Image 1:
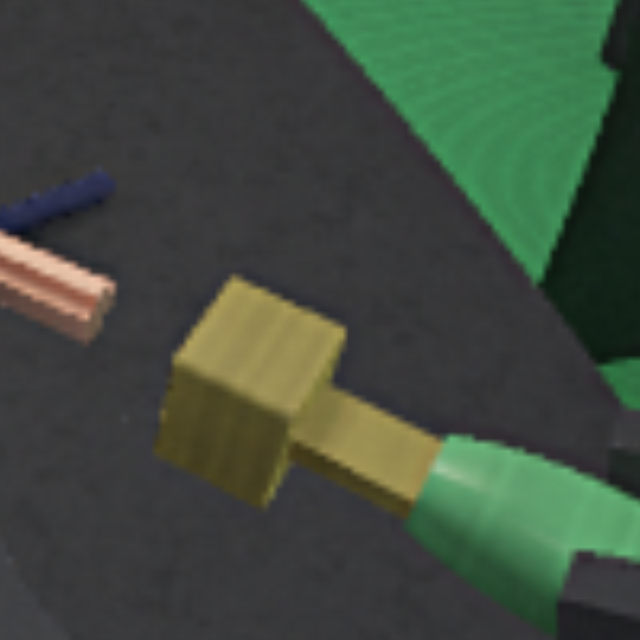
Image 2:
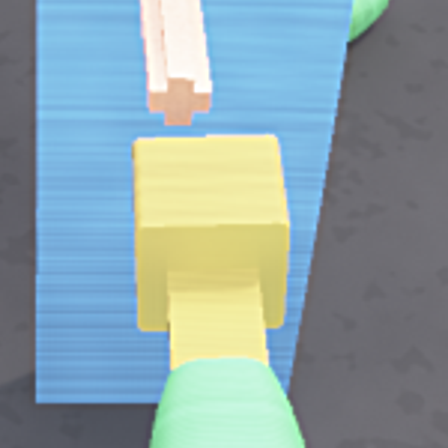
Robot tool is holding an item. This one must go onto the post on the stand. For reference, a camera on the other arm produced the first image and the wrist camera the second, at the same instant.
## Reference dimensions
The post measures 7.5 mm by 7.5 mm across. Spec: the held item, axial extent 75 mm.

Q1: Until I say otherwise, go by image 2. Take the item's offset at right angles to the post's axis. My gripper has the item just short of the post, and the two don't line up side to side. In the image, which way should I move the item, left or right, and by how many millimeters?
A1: Left, 1.8 mm

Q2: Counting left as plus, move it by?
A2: 1.8 mm

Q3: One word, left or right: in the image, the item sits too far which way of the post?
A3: right

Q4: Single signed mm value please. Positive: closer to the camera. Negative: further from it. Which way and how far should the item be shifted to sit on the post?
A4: 3.8

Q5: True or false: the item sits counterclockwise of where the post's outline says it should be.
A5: True.

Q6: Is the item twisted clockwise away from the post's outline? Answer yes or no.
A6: No
